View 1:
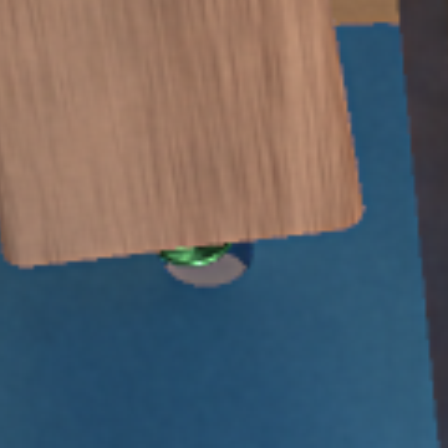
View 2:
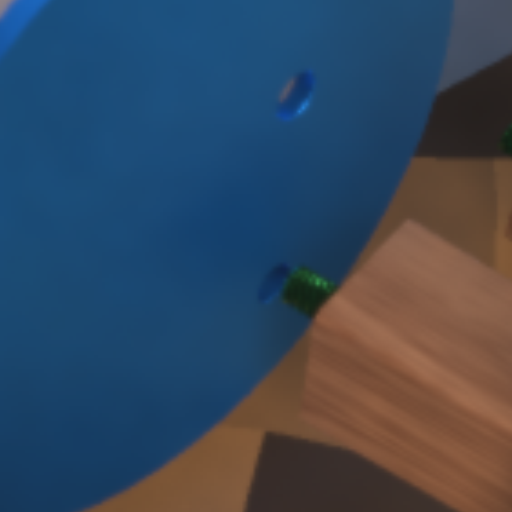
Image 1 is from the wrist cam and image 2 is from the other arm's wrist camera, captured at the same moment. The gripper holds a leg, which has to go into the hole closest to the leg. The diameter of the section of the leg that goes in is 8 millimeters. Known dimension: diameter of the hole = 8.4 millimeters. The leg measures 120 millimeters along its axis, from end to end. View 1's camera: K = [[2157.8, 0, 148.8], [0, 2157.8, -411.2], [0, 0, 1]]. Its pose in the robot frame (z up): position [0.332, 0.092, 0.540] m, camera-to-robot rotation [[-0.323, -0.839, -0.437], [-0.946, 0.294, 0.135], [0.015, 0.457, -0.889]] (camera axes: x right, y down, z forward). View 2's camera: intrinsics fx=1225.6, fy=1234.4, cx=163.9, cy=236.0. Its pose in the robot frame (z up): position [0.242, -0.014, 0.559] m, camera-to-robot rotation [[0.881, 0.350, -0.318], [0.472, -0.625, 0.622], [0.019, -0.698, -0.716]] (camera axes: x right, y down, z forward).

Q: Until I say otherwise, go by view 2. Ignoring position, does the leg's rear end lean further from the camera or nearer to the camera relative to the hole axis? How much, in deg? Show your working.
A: If it were straight, the leg would be seen about 66° from end-on
It's seen about 70° from end-on
Its rear end leans 70 - 66 = 4° further from the camera, so its tip points nearer to the camera
Answer: 4° further
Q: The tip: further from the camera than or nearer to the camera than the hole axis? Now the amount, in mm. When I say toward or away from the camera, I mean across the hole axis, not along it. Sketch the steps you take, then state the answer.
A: View 2: tip at x=292, y=283, hole at x=273, y=283
View 1: tip at x=193, y=237, hole at x=205, y=250
Let g be the gap along the axis, d the offset away from view 2's camera, and s the offset downward in view 2
s ≈ -2.1 mm
In view 2 it looks 2.7 mm out along the axis: 0.91 g + 0.42 d = 2.7
In view 1 it looks -1.2 mm across the axis (right is positive): -0.63 d + 0.78 s = -1.2
Solving: g = 3.3 mm, d = -0.7 mm
Answer: 0.7 mm nearer
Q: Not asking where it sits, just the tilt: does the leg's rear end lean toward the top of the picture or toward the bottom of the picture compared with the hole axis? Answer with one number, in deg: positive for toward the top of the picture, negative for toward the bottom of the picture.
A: +6
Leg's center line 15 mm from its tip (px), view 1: x=173, y=111
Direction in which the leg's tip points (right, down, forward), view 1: [0.12, 0.88, 0.46]
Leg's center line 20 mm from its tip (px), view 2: x=384, y=338
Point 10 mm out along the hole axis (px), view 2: x=313, y=314
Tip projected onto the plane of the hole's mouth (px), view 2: x=279, y=273
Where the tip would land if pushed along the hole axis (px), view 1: x=193, y=265
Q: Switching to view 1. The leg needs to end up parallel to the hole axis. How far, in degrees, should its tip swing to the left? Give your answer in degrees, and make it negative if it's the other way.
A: +7
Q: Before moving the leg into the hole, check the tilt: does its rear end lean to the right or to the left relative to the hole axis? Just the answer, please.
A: Left
